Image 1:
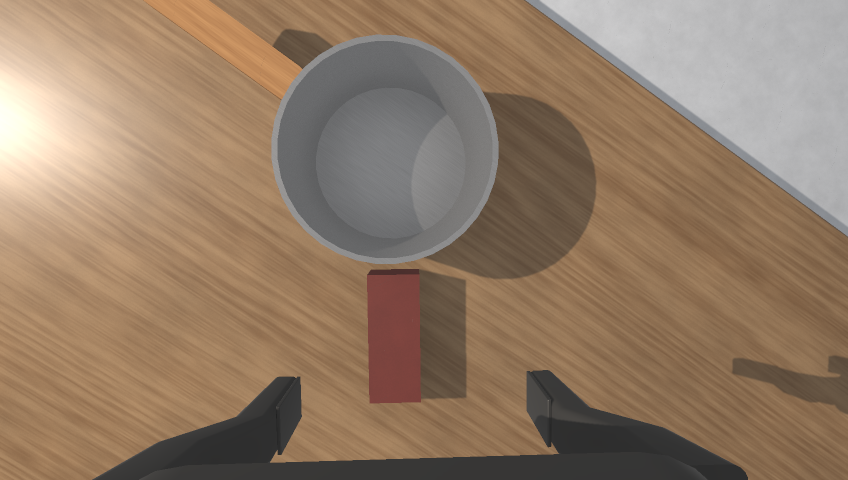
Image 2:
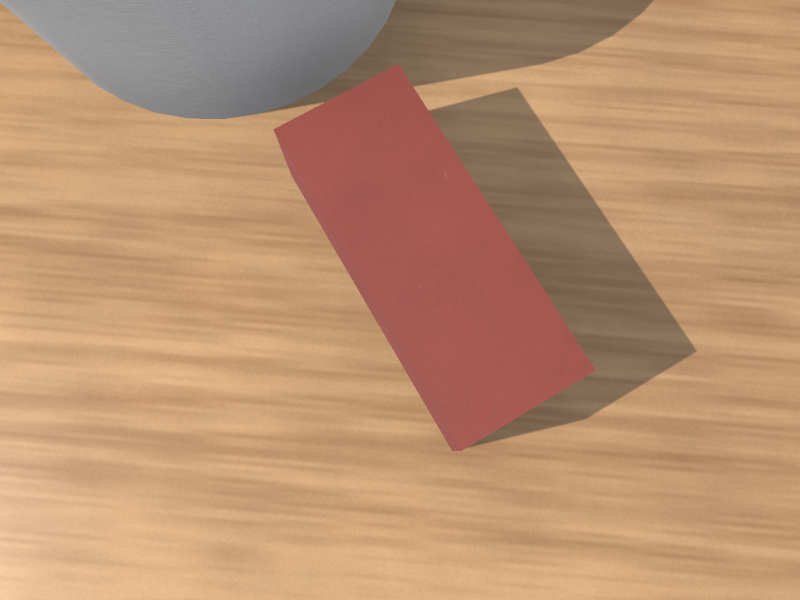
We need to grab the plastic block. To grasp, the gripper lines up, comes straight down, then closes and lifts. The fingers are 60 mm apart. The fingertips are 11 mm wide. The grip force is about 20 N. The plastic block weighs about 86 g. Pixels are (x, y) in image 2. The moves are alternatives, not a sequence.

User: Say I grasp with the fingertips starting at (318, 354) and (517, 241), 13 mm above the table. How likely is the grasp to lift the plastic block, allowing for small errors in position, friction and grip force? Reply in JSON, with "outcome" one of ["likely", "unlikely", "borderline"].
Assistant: {"outcome": "likely"}

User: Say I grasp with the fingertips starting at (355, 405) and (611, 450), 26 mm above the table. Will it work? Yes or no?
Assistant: No

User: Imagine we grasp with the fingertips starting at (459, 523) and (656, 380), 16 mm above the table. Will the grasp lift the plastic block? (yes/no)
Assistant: no

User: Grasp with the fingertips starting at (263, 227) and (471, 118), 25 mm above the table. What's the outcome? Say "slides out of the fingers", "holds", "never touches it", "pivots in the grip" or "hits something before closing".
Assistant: holds

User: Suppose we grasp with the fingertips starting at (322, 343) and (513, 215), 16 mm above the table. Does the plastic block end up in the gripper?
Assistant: Yes

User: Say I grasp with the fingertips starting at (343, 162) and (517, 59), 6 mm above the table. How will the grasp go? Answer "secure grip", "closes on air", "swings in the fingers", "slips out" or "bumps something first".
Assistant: bumps something first

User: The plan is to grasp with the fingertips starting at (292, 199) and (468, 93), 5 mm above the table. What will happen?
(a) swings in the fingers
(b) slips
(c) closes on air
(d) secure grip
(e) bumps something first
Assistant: d

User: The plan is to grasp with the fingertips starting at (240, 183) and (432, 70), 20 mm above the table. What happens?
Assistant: It's held firmly, and lifts cleanly.

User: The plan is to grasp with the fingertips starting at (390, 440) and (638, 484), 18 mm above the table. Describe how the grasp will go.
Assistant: A finger catches its edge, and pushes it aside.

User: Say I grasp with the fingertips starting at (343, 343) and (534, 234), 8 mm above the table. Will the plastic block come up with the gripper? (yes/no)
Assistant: yes
